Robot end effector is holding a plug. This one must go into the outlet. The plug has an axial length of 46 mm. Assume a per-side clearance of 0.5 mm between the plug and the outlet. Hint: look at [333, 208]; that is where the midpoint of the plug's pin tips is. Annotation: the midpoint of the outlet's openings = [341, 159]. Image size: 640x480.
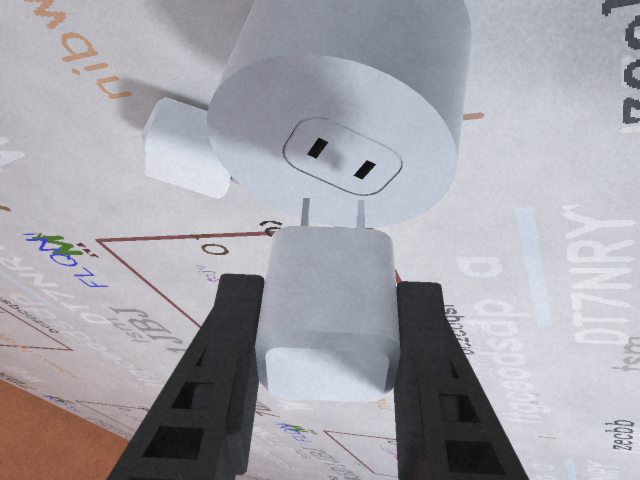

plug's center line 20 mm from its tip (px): [330, 270]
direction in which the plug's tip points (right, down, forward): [0.04, -0.70, 0.71]
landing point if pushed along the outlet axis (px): [342, 171]
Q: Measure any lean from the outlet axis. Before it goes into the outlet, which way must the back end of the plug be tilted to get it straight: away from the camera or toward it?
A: The back end must be tilted 15° away from the camera.
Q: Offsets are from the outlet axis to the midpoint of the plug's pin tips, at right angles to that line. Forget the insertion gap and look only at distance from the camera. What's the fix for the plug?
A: Move it toward the camera.
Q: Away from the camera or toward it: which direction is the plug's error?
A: Away from the camera.
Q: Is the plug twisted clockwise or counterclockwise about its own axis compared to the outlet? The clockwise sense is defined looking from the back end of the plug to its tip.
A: counterclockwise
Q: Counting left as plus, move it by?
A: 1.0 mm
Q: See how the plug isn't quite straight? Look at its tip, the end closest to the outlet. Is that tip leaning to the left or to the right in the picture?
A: Left
